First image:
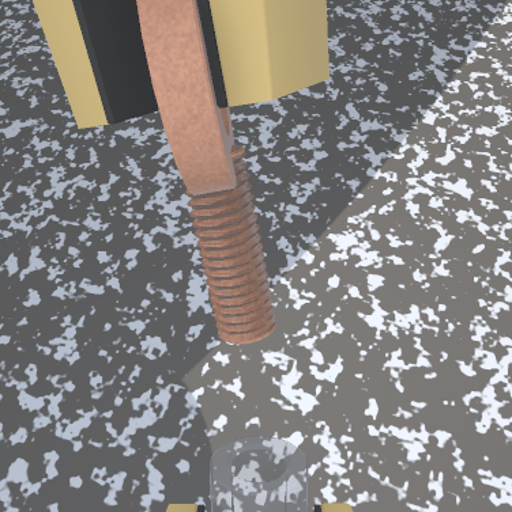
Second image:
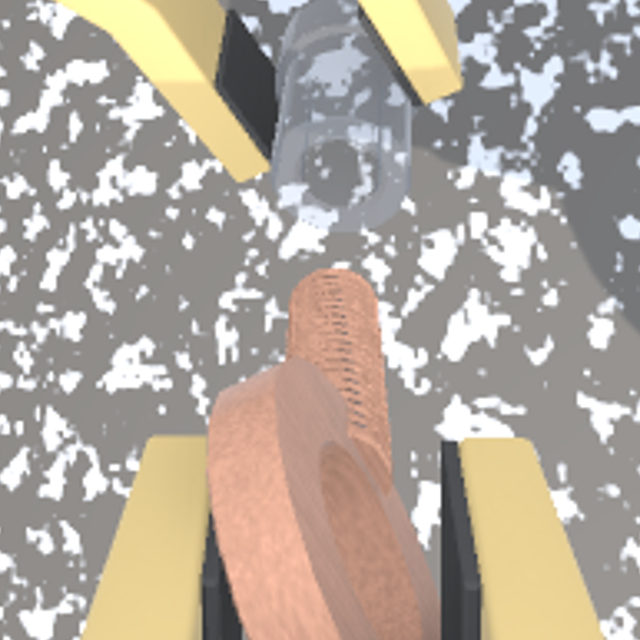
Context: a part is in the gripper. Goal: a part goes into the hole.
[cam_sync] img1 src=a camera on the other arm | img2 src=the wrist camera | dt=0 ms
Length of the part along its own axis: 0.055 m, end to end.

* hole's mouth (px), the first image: (258, 461)
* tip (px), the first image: (247, 329)
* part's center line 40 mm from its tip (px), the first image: (193, 71)
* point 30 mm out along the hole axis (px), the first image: (257, 307)
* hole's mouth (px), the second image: (340, 177)
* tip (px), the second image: (333, 307)
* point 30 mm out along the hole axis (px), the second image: (325, 344)
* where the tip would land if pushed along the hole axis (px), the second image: (345, 164)
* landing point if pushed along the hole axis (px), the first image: (249, 466)
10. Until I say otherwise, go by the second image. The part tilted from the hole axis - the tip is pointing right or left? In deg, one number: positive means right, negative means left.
-3
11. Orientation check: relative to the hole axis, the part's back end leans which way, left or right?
right
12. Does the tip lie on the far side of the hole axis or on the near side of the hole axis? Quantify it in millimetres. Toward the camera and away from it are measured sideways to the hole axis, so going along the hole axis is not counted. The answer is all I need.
near side, 2 mm
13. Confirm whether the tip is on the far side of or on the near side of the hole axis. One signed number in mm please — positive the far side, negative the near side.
-2
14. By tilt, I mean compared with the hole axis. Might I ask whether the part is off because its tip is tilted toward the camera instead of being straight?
No
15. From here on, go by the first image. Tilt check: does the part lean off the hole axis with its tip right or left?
right
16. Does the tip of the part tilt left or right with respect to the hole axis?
right
